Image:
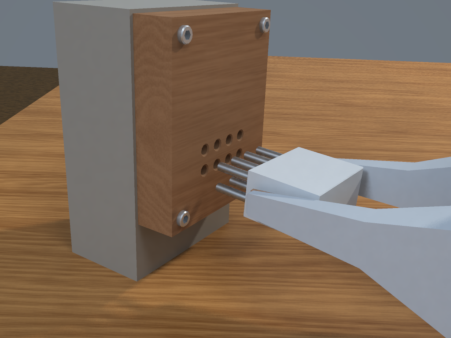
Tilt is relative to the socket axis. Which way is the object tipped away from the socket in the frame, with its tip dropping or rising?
rising
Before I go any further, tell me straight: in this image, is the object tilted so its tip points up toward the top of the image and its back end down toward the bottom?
Yes
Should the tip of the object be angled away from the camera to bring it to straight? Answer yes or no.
no
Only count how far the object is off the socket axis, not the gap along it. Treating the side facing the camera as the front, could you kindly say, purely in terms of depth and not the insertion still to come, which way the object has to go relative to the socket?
Toward the back
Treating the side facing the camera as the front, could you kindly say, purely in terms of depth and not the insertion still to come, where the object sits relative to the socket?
In front of it
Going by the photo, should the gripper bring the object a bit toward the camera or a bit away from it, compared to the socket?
A bit away from the camera, 3.2 mm.
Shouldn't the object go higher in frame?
Yes
